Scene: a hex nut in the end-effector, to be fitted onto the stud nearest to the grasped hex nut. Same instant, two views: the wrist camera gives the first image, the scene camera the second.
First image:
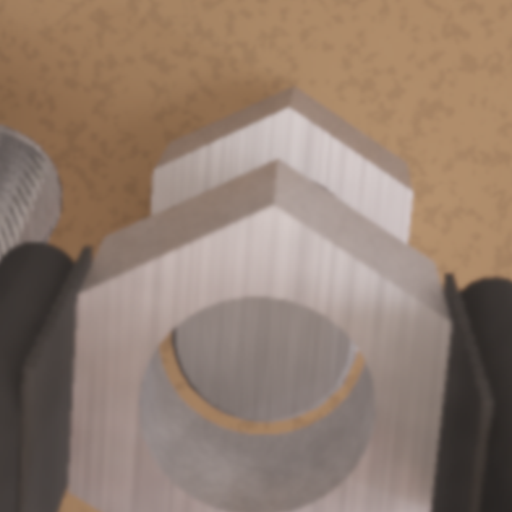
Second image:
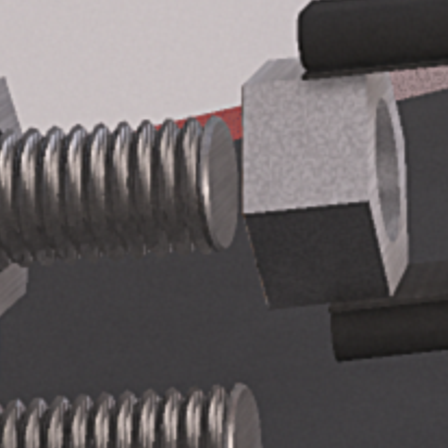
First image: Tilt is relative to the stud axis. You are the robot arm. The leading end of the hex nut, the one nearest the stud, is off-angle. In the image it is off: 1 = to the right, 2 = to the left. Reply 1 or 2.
2
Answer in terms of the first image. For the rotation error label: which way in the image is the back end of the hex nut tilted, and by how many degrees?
Right, 2°
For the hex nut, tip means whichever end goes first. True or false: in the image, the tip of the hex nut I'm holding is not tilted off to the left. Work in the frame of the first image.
False
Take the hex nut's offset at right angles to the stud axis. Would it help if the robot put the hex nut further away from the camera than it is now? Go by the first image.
Yes
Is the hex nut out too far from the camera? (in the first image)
No
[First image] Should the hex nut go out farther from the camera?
Yes
